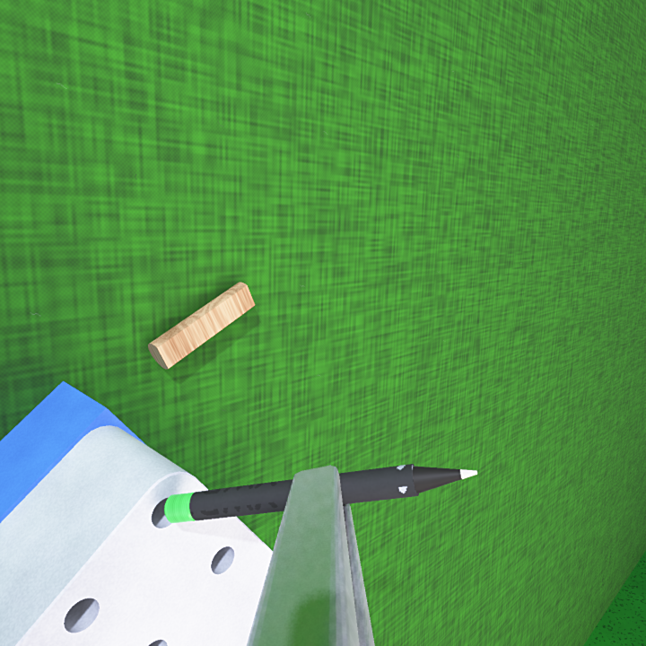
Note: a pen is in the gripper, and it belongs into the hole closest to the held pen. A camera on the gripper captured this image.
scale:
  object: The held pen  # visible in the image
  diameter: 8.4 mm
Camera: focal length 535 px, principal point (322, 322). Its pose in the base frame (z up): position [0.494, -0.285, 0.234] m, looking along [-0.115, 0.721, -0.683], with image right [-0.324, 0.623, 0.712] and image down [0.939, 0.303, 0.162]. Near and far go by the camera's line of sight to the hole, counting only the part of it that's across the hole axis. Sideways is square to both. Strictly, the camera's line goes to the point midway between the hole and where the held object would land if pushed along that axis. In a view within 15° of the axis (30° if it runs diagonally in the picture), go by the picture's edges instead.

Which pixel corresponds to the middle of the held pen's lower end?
(170, 509)

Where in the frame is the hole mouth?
(165, 512)

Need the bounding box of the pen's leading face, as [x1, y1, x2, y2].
[164, 498, 176, 520]

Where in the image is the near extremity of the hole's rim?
(156, 505)

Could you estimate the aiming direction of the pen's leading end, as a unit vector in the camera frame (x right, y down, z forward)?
[-0.94, 0.20, 0.27]

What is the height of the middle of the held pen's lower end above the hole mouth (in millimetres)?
3.7 mm

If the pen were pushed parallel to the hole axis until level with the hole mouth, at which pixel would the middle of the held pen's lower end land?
(164, 504)

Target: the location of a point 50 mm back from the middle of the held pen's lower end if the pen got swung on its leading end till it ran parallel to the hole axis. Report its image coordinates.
(276, 591)

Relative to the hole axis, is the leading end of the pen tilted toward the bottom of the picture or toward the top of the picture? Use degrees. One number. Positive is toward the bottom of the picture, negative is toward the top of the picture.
34

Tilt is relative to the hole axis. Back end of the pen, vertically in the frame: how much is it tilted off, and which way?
34°, up

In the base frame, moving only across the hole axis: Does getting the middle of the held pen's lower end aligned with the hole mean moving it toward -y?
no

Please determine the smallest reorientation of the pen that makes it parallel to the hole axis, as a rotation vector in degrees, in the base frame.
[20, 28, 0]

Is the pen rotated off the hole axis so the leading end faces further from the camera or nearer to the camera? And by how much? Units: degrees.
nearer, 7°

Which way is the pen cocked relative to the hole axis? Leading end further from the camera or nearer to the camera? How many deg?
nearer, 7°

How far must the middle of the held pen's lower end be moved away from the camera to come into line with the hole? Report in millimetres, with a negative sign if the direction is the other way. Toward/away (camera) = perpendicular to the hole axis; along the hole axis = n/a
2.6

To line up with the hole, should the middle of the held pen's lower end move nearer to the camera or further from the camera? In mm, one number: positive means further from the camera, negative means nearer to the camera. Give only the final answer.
2.6

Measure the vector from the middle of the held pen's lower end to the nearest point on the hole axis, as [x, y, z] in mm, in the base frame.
[2.5, 1.7, 0.0]

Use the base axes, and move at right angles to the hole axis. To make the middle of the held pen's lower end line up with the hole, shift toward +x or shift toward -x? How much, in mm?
+x, 2.5 mm
